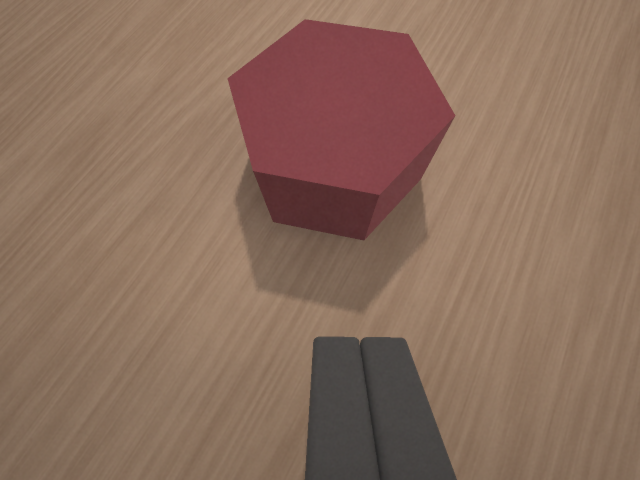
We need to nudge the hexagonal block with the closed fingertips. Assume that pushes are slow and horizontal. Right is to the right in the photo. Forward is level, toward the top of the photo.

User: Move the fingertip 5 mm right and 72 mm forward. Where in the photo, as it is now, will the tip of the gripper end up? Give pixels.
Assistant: [364, 164]

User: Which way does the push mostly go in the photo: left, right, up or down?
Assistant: up

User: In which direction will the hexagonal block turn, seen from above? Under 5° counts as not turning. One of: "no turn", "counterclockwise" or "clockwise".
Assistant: counterclockwise

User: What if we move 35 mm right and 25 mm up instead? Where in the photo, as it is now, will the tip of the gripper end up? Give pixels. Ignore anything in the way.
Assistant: [520, 372]

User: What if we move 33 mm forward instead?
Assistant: [354, 264]
